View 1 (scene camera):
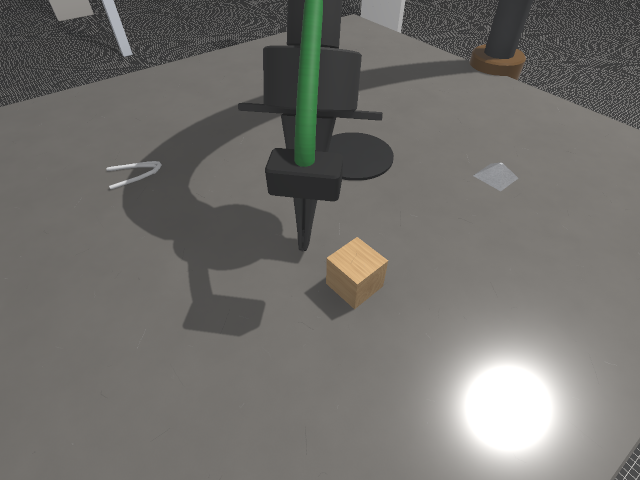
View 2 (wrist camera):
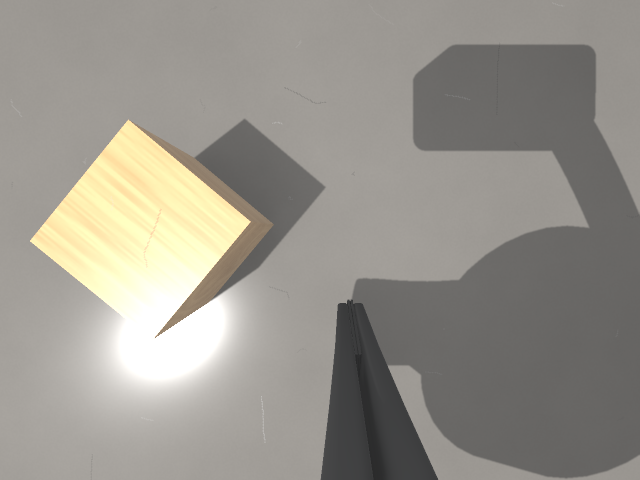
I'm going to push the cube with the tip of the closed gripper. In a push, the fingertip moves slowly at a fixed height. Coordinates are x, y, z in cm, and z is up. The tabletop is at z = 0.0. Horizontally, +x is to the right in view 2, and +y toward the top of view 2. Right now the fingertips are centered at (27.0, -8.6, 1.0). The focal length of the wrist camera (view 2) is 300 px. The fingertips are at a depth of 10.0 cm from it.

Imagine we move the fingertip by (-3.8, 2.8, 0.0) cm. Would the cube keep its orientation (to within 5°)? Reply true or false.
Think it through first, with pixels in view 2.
The push goes from (348, 319) to (232, 236).
In view 2, it goes mostly left.
The center of mass is at (177, 231). Projected to the push's height, it's at (189, 230).
The push's line passes above the center of mass.
Pushing left, above the center of mass, turns it counterclockwise.
Answer: false

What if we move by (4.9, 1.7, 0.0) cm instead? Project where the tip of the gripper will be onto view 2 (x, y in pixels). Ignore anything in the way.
(495, 268)
